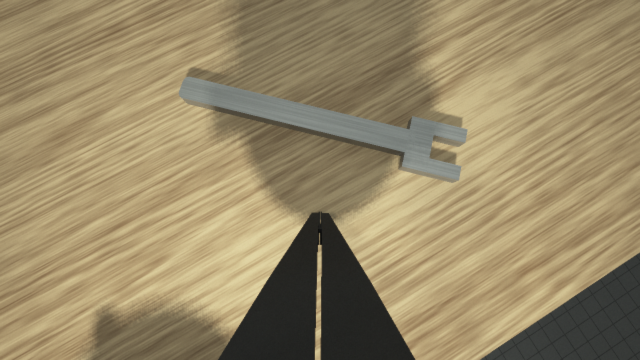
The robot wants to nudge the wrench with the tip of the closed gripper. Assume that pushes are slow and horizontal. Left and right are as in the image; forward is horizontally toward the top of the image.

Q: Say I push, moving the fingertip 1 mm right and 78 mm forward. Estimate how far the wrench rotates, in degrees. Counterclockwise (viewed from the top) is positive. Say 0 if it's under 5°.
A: -12

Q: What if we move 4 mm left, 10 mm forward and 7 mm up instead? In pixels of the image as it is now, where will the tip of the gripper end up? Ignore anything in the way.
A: (313, 200)

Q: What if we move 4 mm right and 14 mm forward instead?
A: (327, 195)

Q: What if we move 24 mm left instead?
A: (278, 218)
